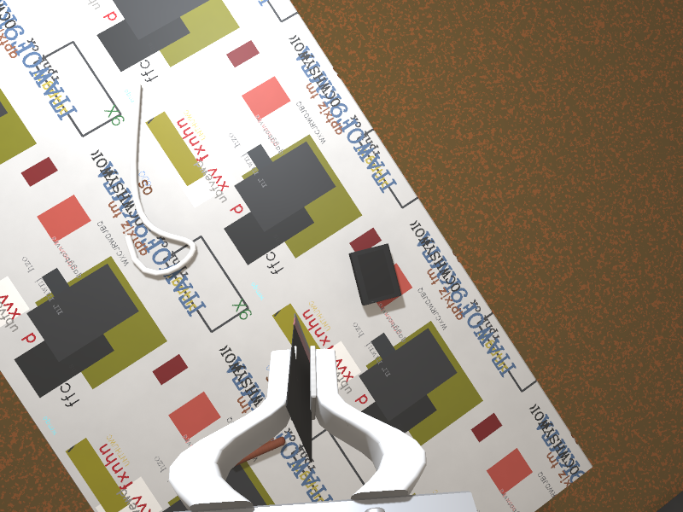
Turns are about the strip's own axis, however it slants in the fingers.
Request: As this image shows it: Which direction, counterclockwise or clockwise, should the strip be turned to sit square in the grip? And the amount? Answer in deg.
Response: clockwise, 20°
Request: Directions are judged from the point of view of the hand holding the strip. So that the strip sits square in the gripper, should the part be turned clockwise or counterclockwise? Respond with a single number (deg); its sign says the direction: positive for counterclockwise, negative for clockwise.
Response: -20
